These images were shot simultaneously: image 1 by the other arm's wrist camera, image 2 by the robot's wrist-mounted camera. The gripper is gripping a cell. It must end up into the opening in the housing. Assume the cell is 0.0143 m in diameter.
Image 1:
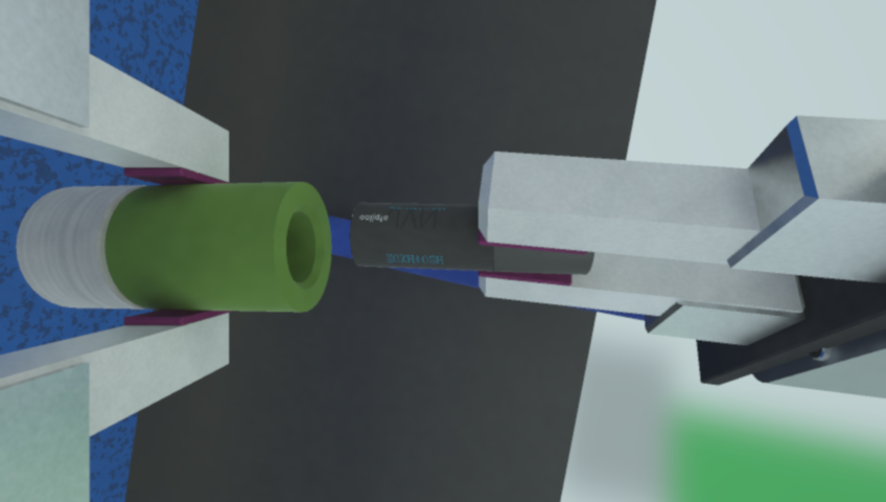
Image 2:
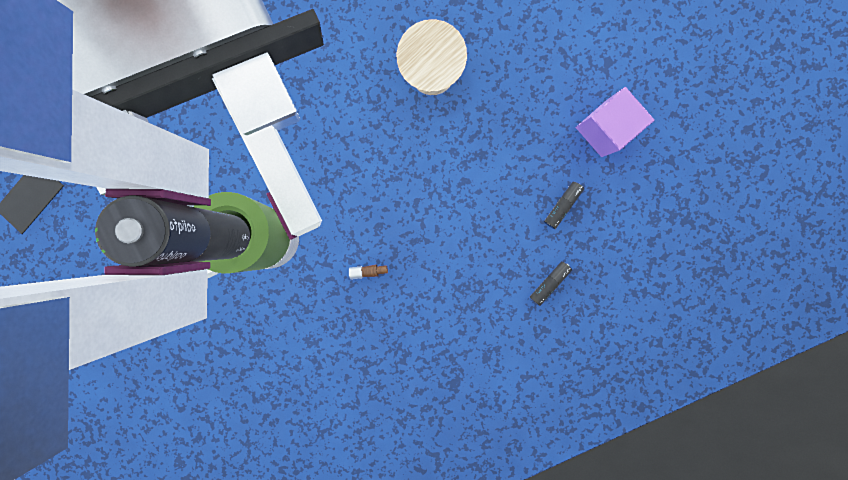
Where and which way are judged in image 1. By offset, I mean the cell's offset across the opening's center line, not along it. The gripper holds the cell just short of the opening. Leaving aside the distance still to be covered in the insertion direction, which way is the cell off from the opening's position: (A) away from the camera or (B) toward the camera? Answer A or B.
A
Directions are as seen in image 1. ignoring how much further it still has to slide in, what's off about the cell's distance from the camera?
it's too far
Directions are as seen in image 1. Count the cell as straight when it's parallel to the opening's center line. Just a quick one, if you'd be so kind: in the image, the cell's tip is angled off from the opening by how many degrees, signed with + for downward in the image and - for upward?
-2°
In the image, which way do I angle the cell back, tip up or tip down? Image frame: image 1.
Tip down
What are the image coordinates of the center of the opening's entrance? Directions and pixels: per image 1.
(306, 247)
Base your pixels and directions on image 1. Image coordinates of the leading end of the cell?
(359, 234)
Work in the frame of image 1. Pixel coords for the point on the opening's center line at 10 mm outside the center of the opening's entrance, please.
(350, 247)
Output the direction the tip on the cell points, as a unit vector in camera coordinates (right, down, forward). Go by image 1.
[-0.99, -0.03, 0.12]
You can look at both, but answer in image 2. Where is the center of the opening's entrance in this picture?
(226, 232)
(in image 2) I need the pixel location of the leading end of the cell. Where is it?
(227, 236)
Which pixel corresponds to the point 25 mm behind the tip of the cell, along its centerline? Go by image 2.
(190, 234)
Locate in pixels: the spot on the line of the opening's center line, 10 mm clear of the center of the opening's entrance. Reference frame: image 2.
(215, 230)
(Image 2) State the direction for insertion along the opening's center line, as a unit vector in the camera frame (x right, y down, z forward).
[-0.11, 0.04, 0.99]
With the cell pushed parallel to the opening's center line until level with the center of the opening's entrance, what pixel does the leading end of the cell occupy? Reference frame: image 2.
(238, 238)
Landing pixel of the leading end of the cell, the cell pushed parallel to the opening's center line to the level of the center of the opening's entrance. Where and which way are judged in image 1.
(313, 234)
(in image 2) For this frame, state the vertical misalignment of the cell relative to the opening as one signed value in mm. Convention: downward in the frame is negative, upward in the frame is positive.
-1.3 mm
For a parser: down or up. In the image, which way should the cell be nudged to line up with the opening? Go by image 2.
up
